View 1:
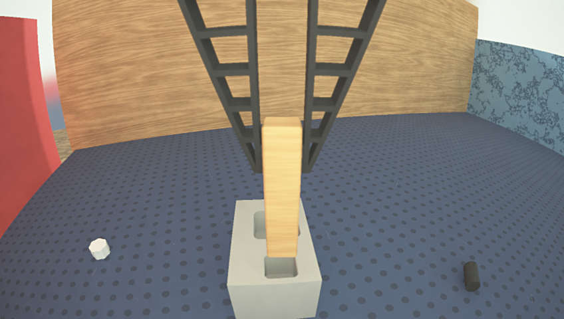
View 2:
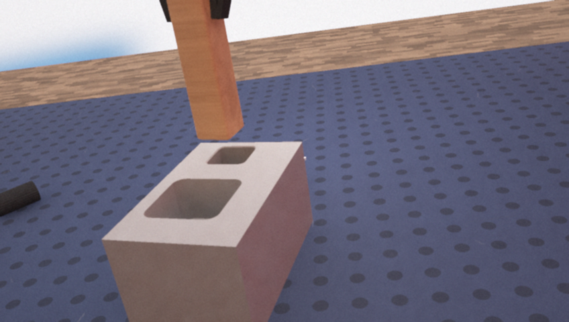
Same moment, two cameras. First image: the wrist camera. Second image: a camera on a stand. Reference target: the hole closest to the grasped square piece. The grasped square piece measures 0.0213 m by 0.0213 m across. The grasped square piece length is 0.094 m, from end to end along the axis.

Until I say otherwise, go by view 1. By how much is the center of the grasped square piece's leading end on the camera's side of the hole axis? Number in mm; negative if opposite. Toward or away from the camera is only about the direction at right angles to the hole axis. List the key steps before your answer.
View 1: tip at [281, 247], hole at [280, 265]
View 2: tip at [221, 133], hole at [231, 154]
Let g be the gap along the axis, d the offset away from view 1's camera, and s the offset to the right in view 1
s ≈ 1.3 mm
In view 1 it looks 13.2 mm out along the axis: 0.66 g + 0.76 d = 13.2
In view 2 it looks 13.3 mm out along the axis: 0.92 g - 0.33 d + 0.2 s = 13.3
Solving: g = 15.6 mm, d = 3.9 mm
Final answer: -3.9
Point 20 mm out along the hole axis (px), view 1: [280, 247]
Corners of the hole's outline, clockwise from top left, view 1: [263, 254], [294, 253], [298, 276], [264, 278]
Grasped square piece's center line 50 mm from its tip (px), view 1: [281, 190]
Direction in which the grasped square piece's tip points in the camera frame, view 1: [0.00, 0.91, 0.42]
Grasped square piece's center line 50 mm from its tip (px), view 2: [203, 48]
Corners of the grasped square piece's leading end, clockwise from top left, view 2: [199, 139], [214, 126], [243, 127], [228, 140]
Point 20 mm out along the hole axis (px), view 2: [225, 123]
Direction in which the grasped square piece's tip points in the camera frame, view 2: [0.14, 0.90, 0.41]
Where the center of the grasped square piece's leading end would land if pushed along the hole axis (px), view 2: [226, 157]
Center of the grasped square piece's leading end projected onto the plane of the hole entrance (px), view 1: [281, 261]
